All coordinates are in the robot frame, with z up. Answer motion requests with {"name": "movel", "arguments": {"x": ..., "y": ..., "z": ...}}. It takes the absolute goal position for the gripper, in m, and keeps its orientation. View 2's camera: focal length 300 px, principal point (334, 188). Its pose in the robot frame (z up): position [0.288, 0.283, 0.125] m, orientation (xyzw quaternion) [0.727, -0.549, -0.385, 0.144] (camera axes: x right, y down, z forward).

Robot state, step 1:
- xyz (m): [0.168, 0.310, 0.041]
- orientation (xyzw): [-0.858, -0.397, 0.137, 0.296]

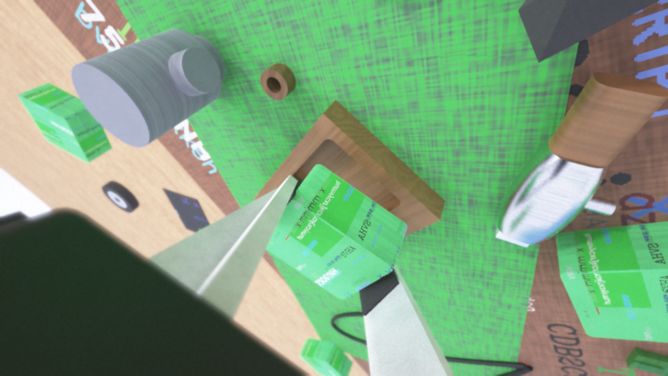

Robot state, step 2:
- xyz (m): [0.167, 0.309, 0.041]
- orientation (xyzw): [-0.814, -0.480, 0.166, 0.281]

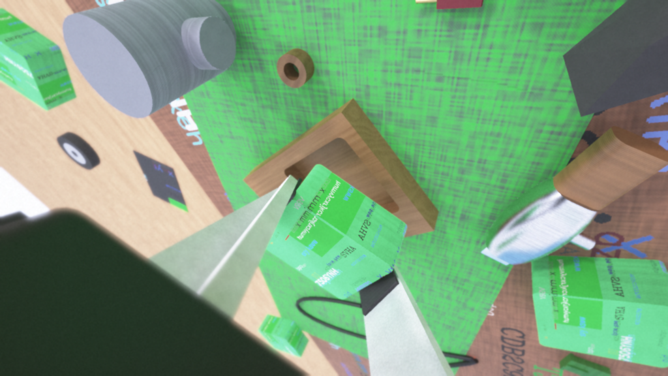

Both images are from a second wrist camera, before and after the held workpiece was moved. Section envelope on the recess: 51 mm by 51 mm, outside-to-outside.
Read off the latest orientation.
[-0.814, -0.480, 0.166, 0.281]
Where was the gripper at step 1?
[0.168, 0.310, 0.041]
